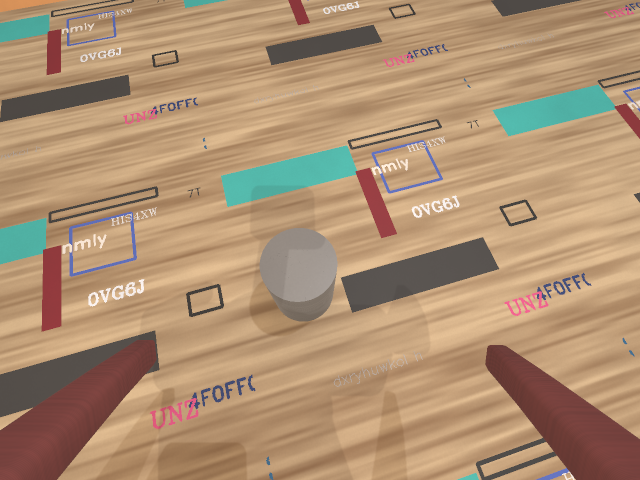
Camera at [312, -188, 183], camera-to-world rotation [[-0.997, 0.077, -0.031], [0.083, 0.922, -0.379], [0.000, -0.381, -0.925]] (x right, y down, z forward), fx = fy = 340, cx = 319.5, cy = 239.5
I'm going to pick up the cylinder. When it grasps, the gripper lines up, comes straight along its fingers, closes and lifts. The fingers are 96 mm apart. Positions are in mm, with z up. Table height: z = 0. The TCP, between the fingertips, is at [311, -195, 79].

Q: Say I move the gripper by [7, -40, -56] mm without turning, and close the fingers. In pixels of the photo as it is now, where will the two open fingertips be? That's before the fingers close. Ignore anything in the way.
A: [200, 275] and [397, 278]

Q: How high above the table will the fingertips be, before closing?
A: 23 mm

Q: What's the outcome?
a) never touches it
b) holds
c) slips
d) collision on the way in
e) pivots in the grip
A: b

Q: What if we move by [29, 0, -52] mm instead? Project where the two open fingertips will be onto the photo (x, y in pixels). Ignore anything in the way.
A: [140, 366] and [364, 370]

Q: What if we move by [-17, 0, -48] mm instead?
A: [246, 356] and [474, 359]
